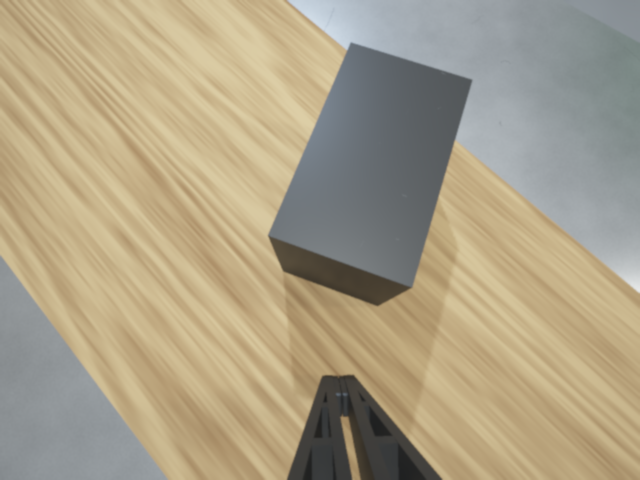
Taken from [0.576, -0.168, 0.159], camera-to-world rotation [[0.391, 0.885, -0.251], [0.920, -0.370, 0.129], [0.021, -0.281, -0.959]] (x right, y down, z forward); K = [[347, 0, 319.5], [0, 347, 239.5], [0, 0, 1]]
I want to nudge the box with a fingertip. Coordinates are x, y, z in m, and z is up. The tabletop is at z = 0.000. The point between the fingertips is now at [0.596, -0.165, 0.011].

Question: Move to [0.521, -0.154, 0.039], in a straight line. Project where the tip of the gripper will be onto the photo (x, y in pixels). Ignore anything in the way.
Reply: [291, 185]

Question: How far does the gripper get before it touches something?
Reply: About 0.040 m
